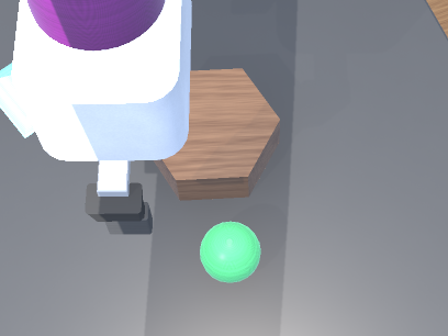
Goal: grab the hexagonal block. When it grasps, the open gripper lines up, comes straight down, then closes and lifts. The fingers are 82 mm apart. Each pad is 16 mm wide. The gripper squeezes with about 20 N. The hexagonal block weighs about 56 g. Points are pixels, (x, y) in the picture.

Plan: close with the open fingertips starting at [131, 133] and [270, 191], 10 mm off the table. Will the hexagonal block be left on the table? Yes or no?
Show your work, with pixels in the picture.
Way in: clear.
The fingers overlap it by 16 mm from their tips.
Width at the pads: 63 mm
Once gripped, the pads press on it head-on.
Weight: about 56 g
Center of mass: [211, 134], 16 mm horizontally from the middle of where it's gripped
The pads can hold that.
Answer: No
